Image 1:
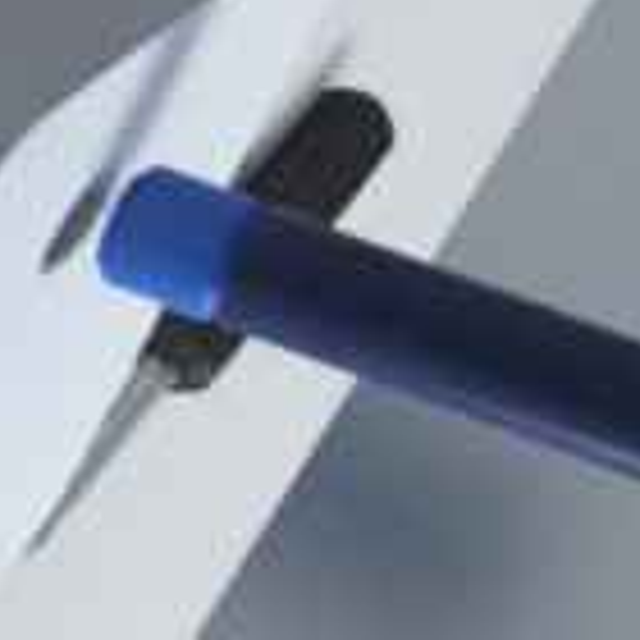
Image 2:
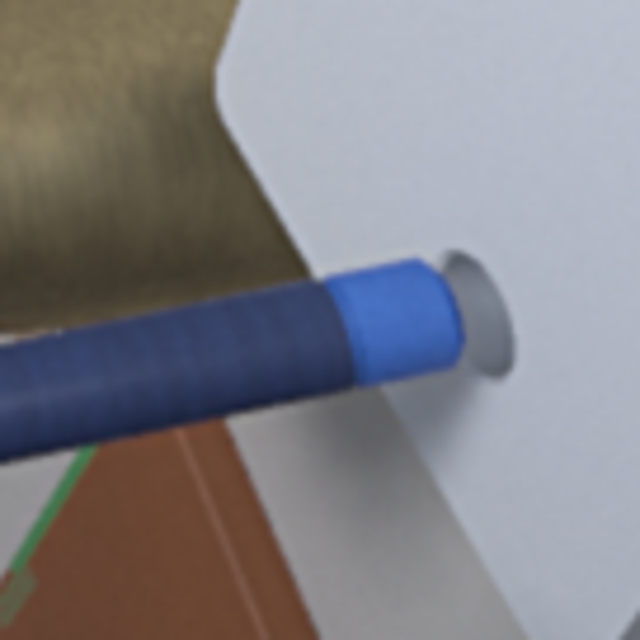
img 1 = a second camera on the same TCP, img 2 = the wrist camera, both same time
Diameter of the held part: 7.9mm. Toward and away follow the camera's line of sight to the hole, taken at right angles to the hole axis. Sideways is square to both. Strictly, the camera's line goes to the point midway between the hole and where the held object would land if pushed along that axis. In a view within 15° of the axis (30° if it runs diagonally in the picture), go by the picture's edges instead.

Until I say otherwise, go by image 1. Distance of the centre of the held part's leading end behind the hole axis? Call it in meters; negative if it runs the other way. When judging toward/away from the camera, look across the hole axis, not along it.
0.0008
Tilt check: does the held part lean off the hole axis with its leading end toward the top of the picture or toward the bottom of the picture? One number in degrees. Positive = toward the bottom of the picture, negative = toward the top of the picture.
11
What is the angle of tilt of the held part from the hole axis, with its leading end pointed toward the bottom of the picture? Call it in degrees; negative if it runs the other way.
11
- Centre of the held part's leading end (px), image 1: (119, 217)
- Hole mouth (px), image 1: (90, 208)
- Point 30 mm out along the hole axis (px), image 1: (480, 456)
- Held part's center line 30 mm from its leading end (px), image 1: (549, 376)
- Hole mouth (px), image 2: (471, 317)
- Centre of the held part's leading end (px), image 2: (444, 310)
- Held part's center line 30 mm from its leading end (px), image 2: (50, 393)
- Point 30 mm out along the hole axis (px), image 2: (101, 401)
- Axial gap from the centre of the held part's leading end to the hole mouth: 0.0018 m
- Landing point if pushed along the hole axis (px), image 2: (465, 305)
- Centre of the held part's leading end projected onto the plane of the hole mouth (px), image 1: (96, 203)
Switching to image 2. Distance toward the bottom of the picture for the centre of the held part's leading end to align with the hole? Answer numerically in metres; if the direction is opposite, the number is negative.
0.0008
